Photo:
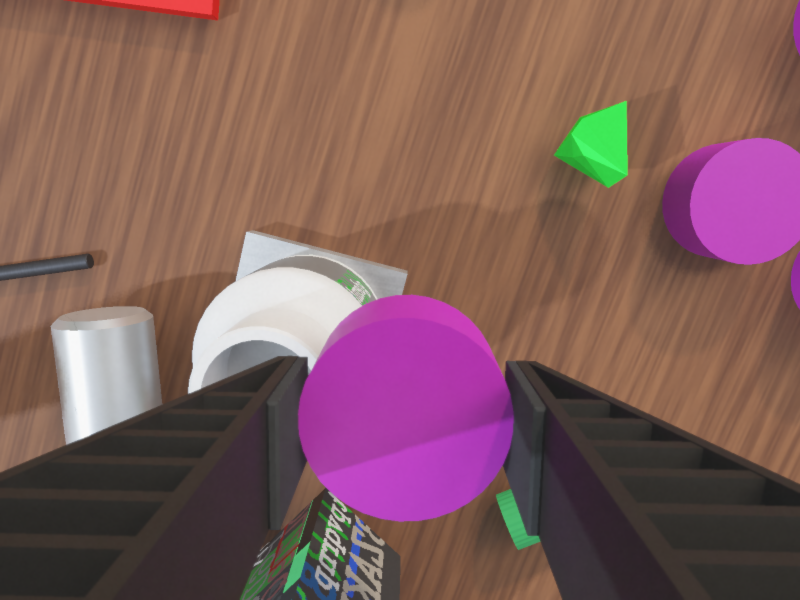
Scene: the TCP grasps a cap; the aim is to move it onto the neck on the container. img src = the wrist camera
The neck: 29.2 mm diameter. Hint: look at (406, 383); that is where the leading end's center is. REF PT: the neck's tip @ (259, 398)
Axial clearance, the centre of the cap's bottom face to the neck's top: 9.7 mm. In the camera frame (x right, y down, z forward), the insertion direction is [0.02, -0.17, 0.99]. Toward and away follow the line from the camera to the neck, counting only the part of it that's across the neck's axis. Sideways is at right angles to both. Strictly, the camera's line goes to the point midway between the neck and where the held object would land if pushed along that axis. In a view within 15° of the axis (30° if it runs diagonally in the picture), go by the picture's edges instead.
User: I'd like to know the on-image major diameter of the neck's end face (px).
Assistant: 140 px

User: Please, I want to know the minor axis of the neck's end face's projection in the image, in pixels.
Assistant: 132 px

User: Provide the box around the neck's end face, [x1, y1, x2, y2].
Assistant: [190, 330, 329, 463]

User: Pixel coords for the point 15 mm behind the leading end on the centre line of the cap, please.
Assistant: (405, 413)

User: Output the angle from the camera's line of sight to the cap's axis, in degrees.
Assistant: 19°

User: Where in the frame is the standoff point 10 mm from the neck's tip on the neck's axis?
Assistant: (247, 415)

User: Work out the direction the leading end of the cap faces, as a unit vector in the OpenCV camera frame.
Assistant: [0.02, -0.19, 0.98]

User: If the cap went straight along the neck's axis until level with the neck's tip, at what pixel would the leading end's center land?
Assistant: (406, 368)

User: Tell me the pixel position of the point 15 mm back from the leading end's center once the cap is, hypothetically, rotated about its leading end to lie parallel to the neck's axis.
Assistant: (405, 411)

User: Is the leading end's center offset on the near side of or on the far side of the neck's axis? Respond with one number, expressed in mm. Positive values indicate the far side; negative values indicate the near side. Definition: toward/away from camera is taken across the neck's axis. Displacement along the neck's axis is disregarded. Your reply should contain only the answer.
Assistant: -16.9

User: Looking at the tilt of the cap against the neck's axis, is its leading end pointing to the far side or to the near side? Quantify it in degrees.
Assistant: Near side, 1°

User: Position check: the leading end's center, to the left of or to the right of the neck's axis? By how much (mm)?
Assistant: Right, 24.9 mm

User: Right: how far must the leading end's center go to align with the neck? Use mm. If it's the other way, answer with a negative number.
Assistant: -24.9

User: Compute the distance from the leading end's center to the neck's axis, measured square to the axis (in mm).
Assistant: 30.1 mm
